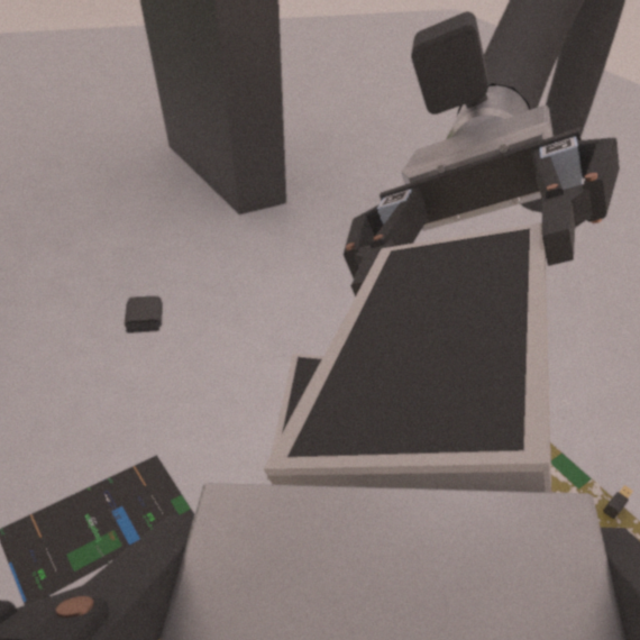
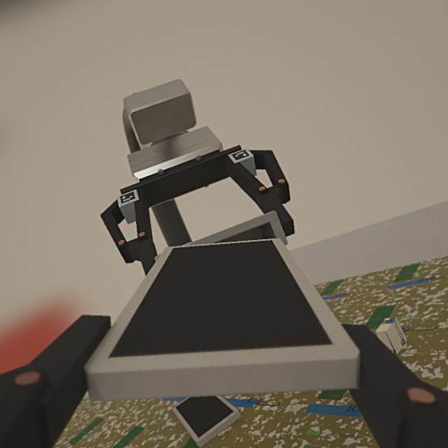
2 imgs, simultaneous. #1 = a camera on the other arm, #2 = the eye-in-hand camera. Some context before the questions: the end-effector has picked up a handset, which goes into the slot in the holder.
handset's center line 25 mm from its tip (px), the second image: [222, 261]
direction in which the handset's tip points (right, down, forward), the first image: [-0.21, 0.64, -0.74]
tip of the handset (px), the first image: [397, 485]
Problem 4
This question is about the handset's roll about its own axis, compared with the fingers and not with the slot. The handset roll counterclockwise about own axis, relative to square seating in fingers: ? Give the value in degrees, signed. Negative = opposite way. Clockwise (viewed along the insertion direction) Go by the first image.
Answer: 6
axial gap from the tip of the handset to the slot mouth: 6.9 mm
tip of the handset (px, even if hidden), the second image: [222, 250]
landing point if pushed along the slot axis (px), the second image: [221, 250]
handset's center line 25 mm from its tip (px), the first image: [415, 415]
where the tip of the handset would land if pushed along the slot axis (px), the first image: [396, 512]
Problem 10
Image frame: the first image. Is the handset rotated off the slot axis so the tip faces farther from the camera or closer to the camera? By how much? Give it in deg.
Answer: 12° closer
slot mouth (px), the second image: [222, 250]
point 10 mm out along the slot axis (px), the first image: [397, 473]
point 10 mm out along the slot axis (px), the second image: [223, 250]
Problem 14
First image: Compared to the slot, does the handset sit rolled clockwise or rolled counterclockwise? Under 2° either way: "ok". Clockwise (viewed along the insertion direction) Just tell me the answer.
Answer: clockwise
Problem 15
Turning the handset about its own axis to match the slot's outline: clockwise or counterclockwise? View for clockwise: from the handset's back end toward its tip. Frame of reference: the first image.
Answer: counterclockwise
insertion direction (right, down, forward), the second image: [-0.05, 0.04, 1.00]
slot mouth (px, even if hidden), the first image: [396, 512]
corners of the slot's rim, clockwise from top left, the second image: [166, 262], [270, 222], [276, 238], [173, 279]
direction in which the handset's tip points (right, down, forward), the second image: [0.05, -0.22, 0.97]
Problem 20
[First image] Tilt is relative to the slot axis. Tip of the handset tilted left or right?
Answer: Left
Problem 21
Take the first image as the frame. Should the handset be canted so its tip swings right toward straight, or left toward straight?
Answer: Right
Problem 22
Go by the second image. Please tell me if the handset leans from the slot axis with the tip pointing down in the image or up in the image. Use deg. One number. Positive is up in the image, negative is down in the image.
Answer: 15
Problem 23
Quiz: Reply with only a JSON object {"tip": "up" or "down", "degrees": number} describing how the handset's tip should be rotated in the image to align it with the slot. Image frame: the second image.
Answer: {"tip": "down", "degrees": 15}
